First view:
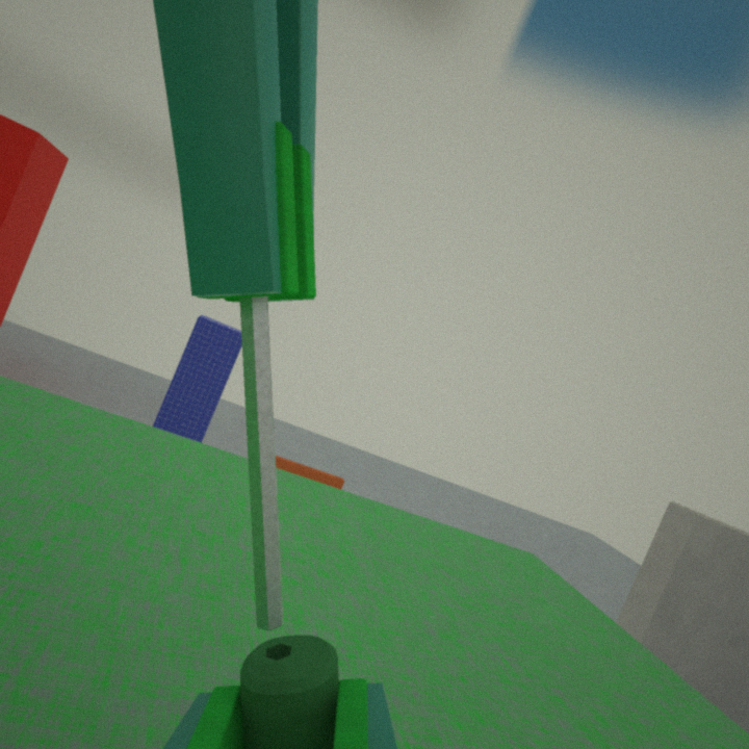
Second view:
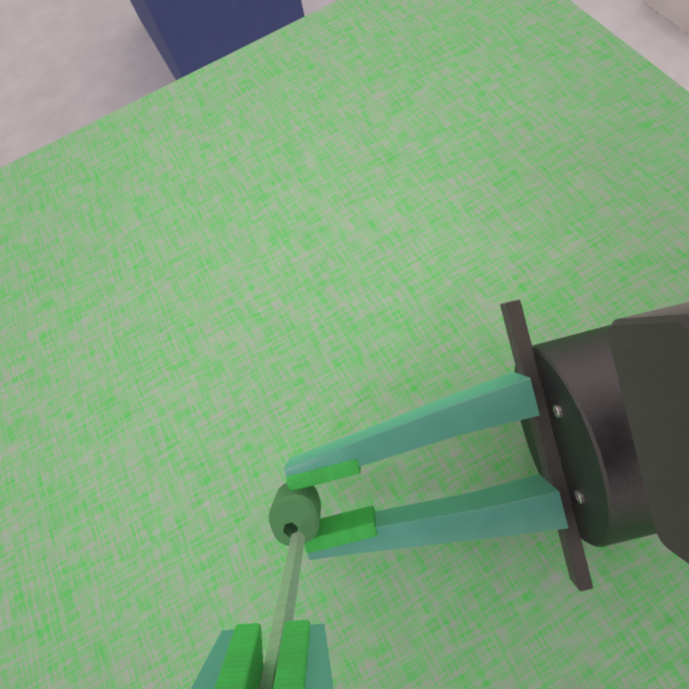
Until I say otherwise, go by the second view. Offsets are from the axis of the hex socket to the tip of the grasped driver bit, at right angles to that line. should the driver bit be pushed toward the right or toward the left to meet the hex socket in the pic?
toward the left
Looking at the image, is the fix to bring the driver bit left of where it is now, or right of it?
The fix is to bring it left.
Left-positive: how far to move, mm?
3.5 mm
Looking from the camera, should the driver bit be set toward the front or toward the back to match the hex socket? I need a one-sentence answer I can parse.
It should be set toward the back.
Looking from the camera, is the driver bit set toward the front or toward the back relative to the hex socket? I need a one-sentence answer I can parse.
It is set toward the front.
